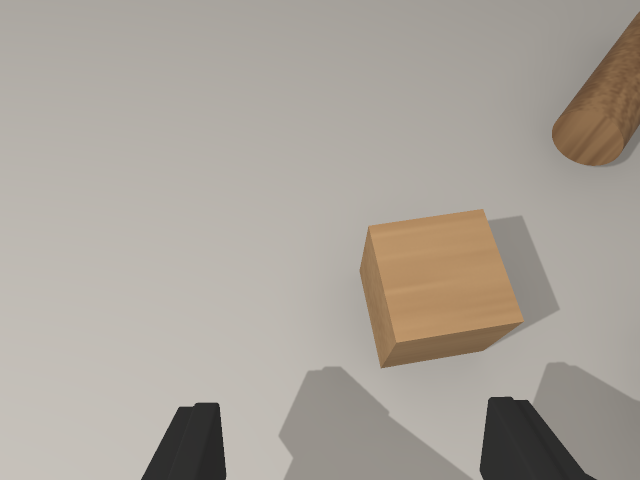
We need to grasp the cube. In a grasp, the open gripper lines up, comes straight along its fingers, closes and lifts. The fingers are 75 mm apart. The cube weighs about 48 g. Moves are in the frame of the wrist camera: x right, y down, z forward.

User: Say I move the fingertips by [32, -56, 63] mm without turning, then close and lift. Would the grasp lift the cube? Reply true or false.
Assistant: true
